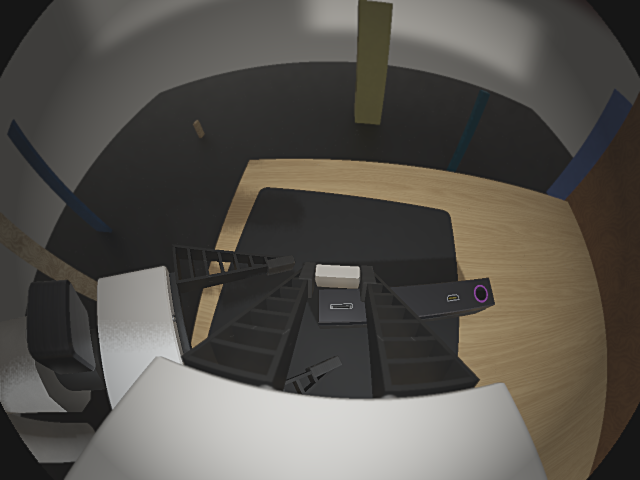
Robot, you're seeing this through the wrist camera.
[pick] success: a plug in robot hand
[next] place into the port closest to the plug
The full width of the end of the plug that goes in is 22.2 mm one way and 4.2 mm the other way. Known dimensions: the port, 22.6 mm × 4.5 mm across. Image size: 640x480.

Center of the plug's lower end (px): (337, 285)
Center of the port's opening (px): (341, 306)
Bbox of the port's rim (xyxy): [330, 304, 352, 308]
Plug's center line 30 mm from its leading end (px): (337, 271)
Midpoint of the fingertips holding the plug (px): (338, 272)
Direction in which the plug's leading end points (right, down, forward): [0.08, 0.47, 0.88]

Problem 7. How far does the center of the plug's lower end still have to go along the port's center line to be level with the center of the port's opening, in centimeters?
Unclear from nearly end-on: roughly 6.50 to 8.90 cm. A side view would settle it.
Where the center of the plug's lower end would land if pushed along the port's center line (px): (335, 305)
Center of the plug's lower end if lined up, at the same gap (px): (345, 286)

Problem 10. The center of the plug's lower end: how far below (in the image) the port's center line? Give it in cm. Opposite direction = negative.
-0.08

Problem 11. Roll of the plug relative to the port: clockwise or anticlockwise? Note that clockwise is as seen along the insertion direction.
Clockwise

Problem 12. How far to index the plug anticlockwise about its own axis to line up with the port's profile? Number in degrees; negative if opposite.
5

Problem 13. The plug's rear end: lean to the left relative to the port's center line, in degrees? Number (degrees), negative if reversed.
2
